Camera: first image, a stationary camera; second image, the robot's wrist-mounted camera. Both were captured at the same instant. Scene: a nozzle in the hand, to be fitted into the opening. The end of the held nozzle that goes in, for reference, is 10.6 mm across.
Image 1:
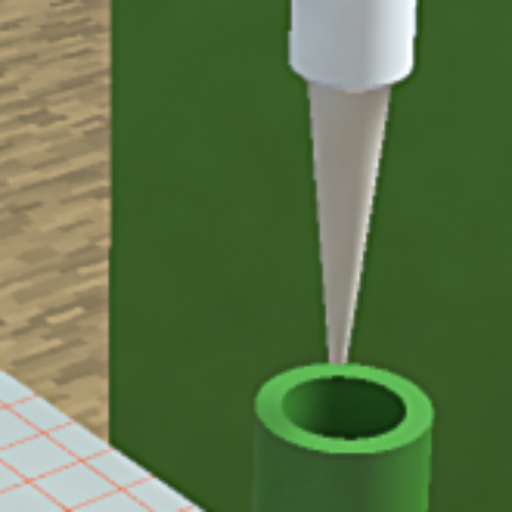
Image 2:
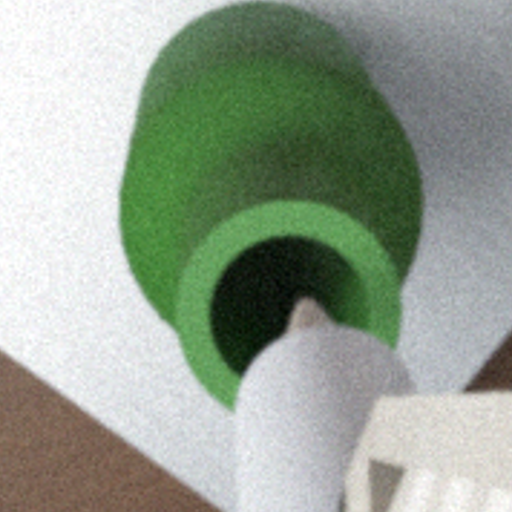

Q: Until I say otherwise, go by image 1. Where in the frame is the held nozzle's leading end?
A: (337, 360)

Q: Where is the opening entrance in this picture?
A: (343, 407)

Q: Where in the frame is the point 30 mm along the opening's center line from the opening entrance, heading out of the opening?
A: (352, 201)

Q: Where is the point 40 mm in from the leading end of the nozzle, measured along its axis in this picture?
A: (350, 75)

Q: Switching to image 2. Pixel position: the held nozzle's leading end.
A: (307, 309)

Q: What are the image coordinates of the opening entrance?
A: (288, 315)

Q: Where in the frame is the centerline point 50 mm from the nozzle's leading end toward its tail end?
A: (332, 443)

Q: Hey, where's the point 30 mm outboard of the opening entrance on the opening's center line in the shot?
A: (300, 383)

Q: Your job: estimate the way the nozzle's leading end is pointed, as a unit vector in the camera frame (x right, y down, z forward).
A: [0.03, -0.36, 0.93]

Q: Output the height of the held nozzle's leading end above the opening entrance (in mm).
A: 8.3 mm

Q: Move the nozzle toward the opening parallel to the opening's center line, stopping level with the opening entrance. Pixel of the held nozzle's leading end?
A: (303, 293)

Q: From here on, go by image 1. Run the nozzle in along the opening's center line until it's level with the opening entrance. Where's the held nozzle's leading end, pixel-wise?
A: (335, 416)

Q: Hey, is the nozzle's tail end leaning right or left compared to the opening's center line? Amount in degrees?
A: 0°

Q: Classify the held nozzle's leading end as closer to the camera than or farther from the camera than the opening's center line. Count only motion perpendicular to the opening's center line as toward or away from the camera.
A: closer

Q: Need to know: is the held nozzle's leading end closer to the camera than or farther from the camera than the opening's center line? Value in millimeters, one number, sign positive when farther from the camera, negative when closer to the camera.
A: -2.5
